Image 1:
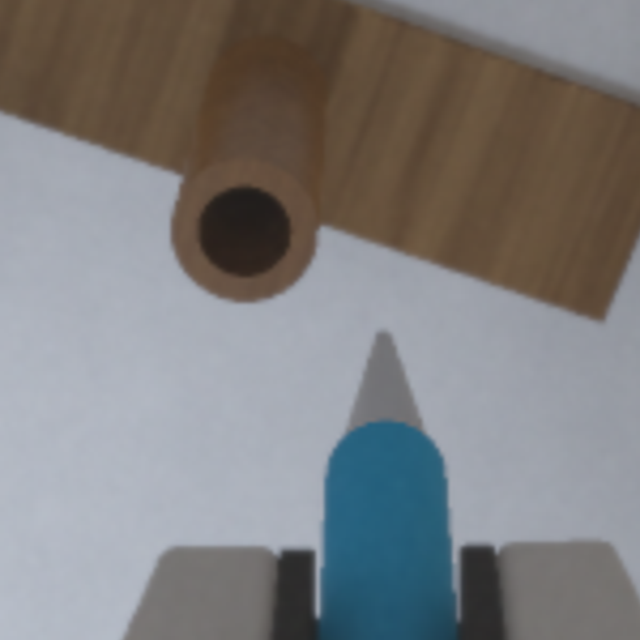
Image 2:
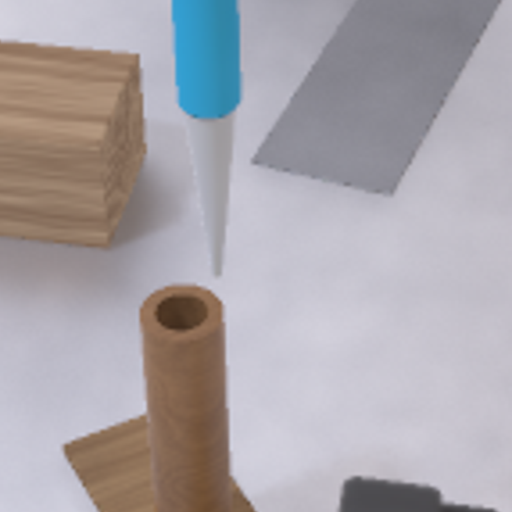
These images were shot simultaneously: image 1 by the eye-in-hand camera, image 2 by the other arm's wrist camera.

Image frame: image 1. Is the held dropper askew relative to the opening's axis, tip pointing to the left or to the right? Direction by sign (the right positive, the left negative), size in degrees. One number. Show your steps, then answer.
Tip at (383, 338)
50 mm back along its center line: (387, 555)
If it were straight, that would be at (387, 555)
The difference has a component of 0.0 px to the left
At about 13.79 px/mm, that's 0.0 / 13.79 = 0.0 mm
Its tail end leans asin(0.0 / 50) = 0° that way
Answer: 0
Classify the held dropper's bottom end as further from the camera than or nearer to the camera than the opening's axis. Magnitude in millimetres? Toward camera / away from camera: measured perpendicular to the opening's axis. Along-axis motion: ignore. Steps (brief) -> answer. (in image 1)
Image 1: tip at (383, 338), opening at (244, 231)
Image 2: tip at (217, 274), opening at (181, 312)
Let g be the gap along the axis, d the offset away from image 1's camera, and s the offset to the right in image 1
s ≈ 13.7 mm
In image 1 it looks 7.4 mm out along the axis: 0.28 g + 0.96 d - 0.09 s = 7.4
In image 2 it looks 5.7 mm out along the axis: 0.74 g - 0.42 d - 0.52 s = 5.7
Solving: g = 19.2 mm, d = 3.4 mm
Answer: 3.4 mm further
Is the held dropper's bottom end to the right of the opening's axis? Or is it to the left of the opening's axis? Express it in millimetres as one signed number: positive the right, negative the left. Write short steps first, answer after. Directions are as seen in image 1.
Tip at (383, 338), opening at (244, 231)
Gap along the axis ≈ 19.5 mm
Pushed straight in, it lands at (382, 275)
Its miss has a component of 141.2 px to the right
Scale that way ≈ 10.27 px/mm
Offset = 141.2 / 10.27 = 13.7 mm
Answer: +13.7
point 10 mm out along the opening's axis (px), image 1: (239, 261)
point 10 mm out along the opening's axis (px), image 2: (179, 268)
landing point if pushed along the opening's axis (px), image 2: (220, 362)
